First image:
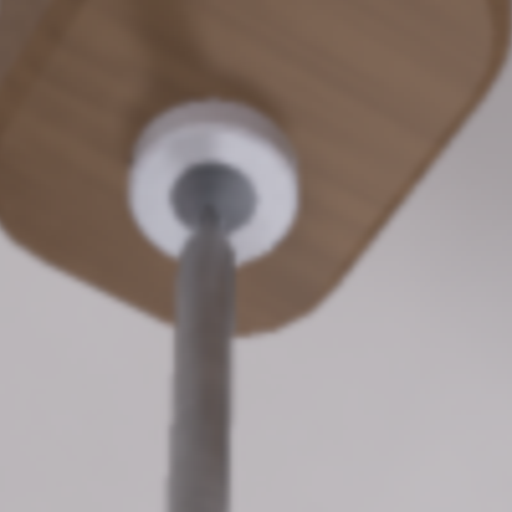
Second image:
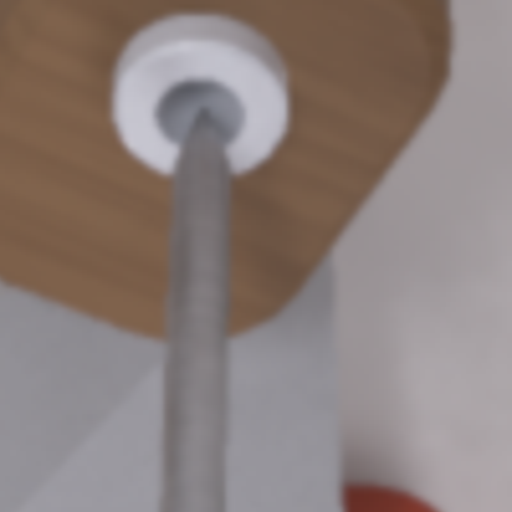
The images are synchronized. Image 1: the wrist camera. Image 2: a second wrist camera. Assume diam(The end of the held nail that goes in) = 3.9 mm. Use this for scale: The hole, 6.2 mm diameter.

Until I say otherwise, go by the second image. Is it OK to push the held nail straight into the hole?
Yes. It's lined up and straight, so guide it straight in.
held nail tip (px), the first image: (209, 207)
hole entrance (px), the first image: (213, 199)
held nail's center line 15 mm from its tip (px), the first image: (204, 343)
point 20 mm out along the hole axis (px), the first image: (206, 383)
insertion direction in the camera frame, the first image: [0.00, -0.77, 0.64]
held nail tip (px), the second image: (203, 110)
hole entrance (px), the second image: (200, 115)
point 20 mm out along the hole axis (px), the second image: (194, 326)
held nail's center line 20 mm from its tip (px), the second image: (197, 321)
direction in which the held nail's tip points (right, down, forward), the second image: [0.00, -0.84, 0.55]
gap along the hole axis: 0.2 mm
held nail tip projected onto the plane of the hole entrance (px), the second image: (203, 108)
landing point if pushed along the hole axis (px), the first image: (209, 206)
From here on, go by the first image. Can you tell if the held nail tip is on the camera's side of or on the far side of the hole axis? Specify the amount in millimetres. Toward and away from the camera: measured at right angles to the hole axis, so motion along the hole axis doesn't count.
0.6 mm to the far side
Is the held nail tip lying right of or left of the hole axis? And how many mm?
0.3 mm left
